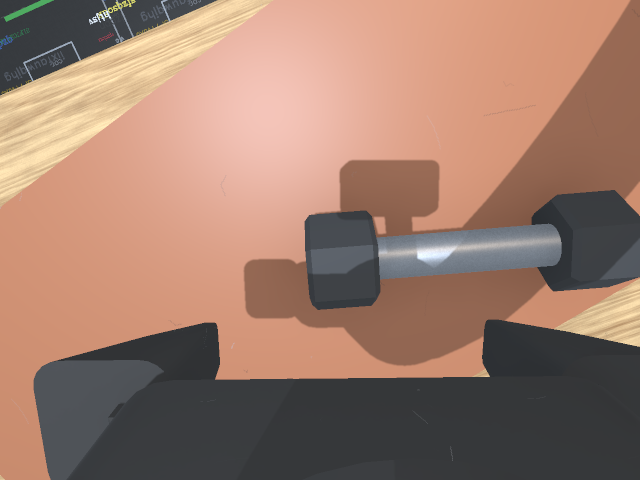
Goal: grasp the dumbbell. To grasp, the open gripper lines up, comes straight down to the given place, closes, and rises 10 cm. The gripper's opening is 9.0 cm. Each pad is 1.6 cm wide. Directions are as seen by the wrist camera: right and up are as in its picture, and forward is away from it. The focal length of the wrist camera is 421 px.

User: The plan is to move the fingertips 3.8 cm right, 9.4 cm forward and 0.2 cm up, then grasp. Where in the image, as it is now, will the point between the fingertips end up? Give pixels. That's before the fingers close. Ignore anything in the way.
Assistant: (406, 298)

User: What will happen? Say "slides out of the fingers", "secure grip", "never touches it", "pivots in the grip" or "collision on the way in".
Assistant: collision on the way in
